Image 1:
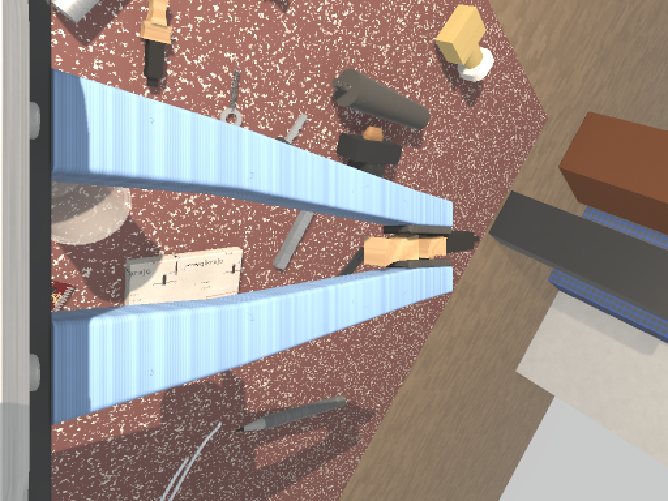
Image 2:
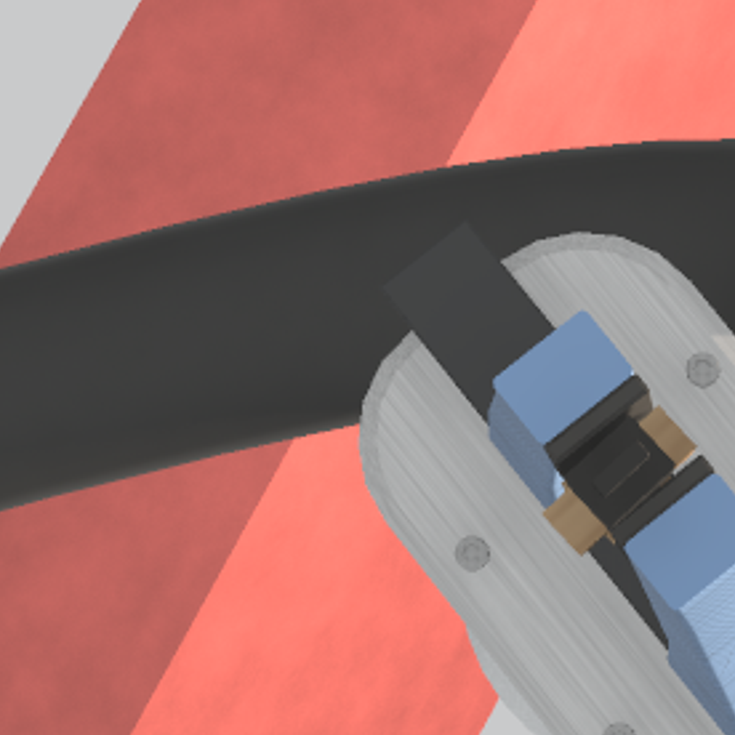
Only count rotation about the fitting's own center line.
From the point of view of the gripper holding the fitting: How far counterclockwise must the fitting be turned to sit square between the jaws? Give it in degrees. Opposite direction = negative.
+4
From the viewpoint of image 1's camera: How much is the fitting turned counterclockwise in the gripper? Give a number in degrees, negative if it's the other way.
-4
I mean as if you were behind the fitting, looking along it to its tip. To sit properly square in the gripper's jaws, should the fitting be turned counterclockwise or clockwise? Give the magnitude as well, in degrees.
4° counterclockwise
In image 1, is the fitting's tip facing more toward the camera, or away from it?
away
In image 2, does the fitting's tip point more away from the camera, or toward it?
toward
